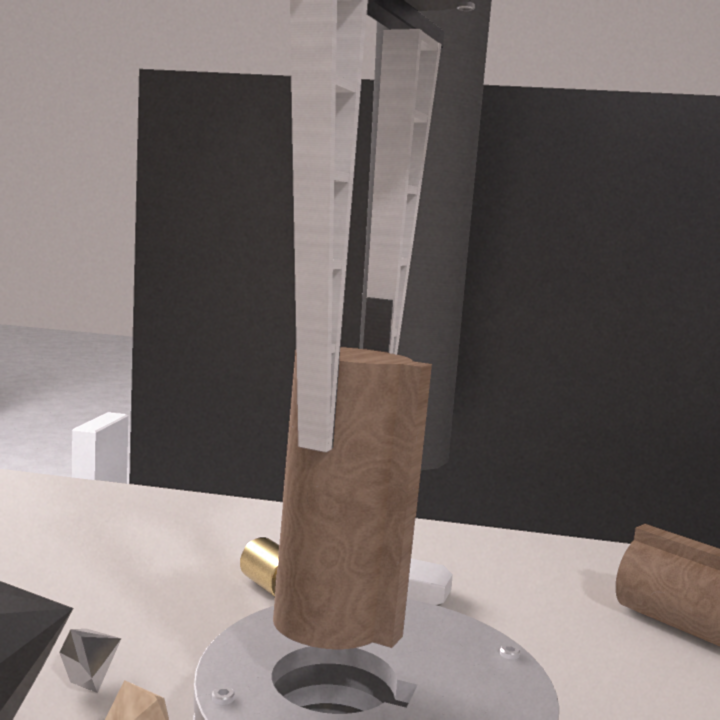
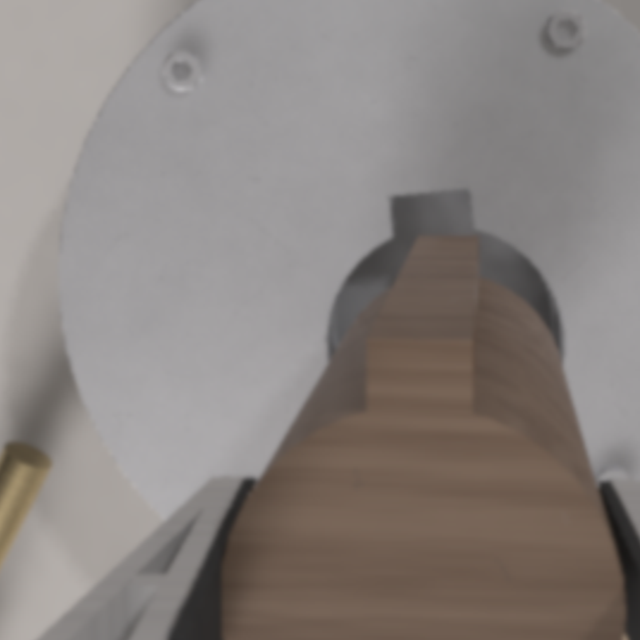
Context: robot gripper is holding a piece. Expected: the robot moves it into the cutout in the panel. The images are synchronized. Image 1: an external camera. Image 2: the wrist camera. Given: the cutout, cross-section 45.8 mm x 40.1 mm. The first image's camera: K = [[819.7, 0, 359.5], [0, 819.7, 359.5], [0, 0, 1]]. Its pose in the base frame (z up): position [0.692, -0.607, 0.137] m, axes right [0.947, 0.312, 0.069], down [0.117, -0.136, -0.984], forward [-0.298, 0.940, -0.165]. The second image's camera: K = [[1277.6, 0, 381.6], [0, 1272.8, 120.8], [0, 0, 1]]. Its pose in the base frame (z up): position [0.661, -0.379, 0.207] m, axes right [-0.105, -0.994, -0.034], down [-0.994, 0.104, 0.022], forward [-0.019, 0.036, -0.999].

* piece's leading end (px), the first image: [329, 622]
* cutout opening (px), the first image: [334, 676]
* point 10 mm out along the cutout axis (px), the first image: [336, 647]
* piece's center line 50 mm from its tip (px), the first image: [343, 469]
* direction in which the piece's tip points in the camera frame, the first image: [-0.09, 0.99, 0.12]
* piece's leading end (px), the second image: [448, 386]
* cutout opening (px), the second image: [445, 343]
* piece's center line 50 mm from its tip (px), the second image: [435, 483]
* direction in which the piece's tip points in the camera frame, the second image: [0.08, -0.02, 1.00]
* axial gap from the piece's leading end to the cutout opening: 17.9 mm
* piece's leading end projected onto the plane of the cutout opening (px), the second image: [446, 362]
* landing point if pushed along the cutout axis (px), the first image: [325, 674]
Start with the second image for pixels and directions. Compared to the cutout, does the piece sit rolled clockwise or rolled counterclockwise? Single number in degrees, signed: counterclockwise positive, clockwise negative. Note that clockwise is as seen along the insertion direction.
-5.9
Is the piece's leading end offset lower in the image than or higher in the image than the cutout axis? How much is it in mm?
lower, 3.1 mm
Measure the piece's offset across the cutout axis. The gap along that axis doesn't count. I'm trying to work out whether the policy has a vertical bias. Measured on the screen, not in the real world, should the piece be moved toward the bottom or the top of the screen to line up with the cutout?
Top
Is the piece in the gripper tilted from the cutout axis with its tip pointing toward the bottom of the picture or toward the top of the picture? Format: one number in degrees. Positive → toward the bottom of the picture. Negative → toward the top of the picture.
0.3
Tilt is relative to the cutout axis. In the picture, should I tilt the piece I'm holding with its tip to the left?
Yes
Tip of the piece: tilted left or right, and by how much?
Right by 2.7°
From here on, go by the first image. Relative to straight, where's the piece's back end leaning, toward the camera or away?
It's leaning away from the camera.
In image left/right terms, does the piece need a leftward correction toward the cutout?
No
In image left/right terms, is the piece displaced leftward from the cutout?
Yes
